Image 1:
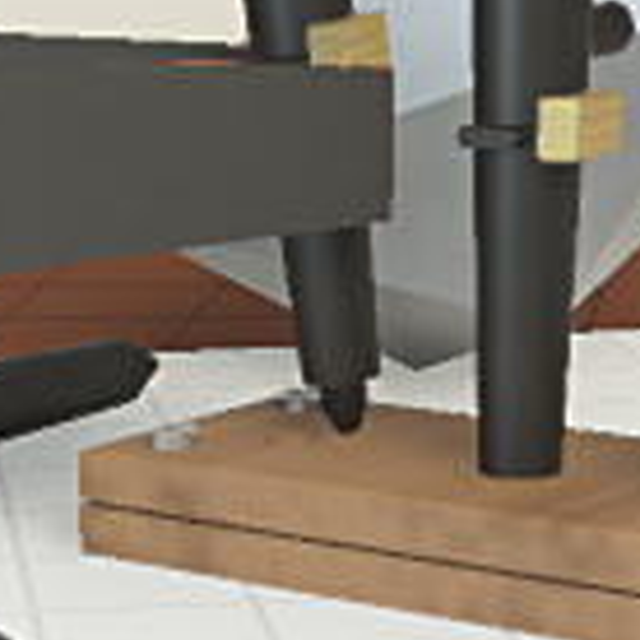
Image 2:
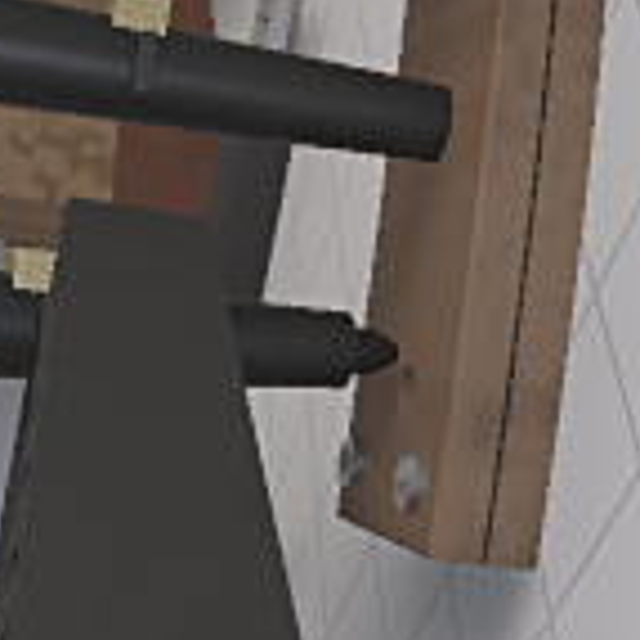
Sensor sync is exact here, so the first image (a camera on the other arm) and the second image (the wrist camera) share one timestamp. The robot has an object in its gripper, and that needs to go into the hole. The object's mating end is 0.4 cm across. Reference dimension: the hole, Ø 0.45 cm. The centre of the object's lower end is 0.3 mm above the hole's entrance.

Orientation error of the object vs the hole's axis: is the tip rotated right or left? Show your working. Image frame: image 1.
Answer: Tip at [348, 432]
30 mm back along its center line: [305, 67]
If it were straight, that would be at [351, 61]
The difference has a component of 45.5 px left
At about 12.67 px/mm, that's 45.5 / 12.67 = 3.6 mm
Its tail end leans asin(3.6 / 30) = 7° that way, so its tip points right
So: Right
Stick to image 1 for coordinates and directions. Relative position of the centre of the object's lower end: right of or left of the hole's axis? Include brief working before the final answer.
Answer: Tip at [348, 432], hole at [290, 439]
Gap along the axis ≈ 0.3 mm
Pushed straight in, it lands at [348, 435]
Its miss has a component of 58.1 px right
Scale that way ≈ 12.17 px/mm
Offset = 58.1 / 12.17 = 4.8 mm
So: Right
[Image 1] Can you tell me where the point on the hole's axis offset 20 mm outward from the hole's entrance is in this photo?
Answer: [290, 195]
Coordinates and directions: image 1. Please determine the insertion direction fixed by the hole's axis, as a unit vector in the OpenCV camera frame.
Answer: [0.05, 0.94, 0.34]
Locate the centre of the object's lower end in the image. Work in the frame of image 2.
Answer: [395, 353]
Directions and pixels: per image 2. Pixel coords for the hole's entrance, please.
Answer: [405, 391]
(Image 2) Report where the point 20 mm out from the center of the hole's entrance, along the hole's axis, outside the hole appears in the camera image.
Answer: [169, 358]
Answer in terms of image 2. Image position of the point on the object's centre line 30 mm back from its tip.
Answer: [48, 328]
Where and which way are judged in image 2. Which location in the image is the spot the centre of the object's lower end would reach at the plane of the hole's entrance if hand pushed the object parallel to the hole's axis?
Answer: [397, 353]
